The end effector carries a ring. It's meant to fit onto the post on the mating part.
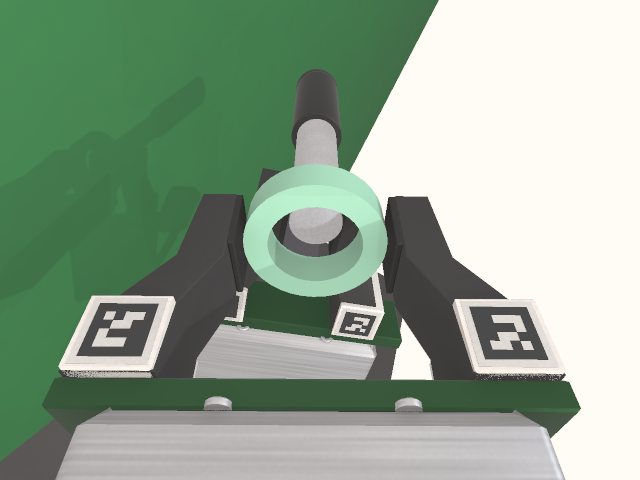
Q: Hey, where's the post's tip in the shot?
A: (315, 223)
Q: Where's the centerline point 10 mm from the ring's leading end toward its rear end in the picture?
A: (315, 244)
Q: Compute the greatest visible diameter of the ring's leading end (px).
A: 134 px
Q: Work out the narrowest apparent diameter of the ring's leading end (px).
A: 108 px
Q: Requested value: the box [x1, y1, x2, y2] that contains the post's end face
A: [289, 201, 342, 244]
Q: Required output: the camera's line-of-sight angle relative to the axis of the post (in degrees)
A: 36°
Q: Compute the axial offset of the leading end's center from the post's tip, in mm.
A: 3 mm
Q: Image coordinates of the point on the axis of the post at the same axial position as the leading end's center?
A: (315, 228)
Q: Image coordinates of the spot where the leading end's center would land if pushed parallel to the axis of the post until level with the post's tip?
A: (315, 218)
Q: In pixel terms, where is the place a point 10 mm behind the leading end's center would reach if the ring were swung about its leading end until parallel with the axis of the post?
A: (315, 244)
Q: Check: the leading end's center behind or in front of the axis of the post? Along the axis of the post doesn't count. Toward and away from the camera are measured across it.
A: in front
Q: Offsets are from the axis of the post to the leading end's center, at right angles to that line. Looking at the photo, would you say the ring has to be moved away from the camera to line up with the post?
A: Yes
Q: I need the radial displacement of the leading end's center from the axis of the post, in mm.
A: 2 mm
